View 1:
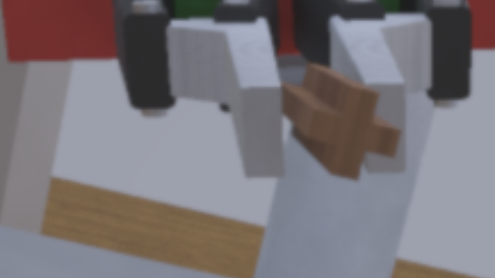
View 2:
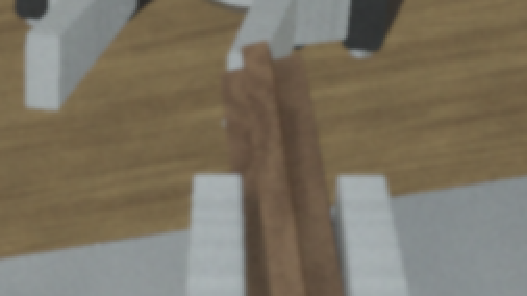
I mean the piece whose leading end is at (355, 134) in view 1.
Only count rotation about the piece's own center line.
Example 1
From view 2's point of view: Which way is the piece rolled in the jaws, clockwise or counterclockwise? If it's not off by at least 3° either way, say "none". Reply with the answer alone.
Counterclockwise
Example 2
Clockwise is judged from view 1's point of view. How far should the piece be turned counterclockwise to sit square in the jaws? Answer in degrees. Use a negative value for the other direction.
16
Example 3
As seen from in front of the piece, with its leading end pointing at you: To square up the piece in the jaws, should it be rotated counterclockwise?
Yes
